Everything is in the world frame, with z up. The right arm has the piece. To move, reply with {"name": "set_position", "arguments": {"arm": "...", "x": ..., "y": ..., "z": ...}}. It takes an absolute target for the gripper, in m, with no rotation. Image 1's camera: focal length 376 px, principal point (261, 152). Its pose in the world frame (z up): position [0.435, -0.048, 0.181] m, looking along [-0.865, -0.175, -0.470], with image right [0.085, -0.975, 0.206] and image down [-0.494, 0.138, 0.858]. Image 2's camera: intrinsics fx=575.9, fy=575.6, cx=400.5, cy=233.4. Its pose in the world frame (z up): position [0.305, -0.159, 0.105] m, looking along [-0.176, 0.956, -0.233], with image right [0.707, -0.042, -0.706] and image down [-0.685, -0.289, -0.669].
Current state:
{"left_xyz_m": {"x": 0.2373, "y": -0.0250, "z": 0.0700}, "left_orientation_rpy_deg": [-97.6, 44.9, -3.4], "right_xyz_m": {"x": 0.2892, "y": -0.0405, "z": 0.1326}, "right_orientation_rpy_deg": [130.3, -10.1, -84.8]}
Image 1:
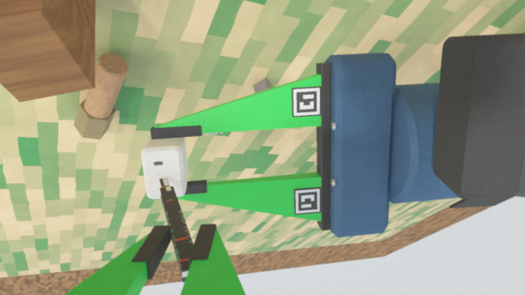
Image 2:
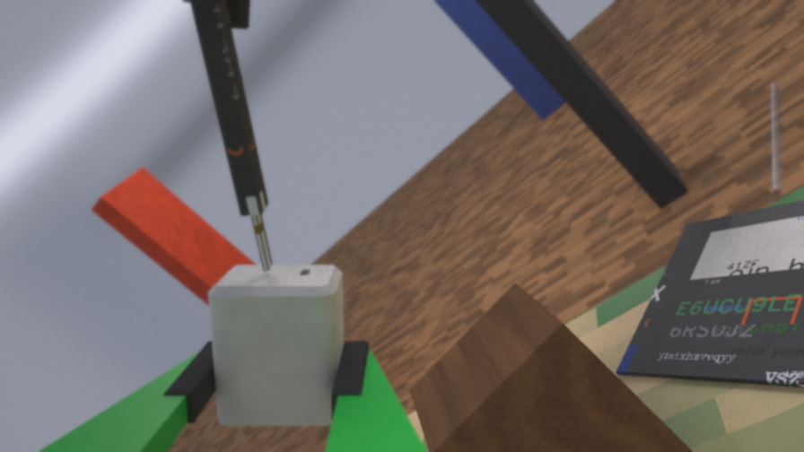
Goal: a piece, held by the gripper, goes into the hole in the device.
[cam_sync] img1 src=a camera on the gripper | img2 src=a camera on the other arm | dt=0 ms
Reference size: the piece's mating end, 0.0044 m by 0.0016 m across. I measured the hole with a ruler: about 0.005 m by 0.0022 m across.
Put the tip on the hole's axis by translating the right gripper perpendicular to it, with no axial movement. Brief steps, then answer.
Now at {"x": 0.2892, "y": -0.0405, "z": 0.1326}
Move by {"x": 0.0059, "y": 0.0014, "z": -0.0061}
x: 0.2892 + 0.0059 = 0.2951
y: -0.0405 + 0.0014 = -0.0391
z: 0.1326 - 0.0061 = 0.1265
=> {"name": "set_position", "arguments": {"arm": "right", "x": 0.2951, "y": -0.0391, "z": 0.1265}}
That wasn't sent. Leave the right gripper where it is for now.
{"name": "set_position", "arguments": {"arm": "right", "x": 0.2892, "y": -0.0405, "z": 0.1326}}
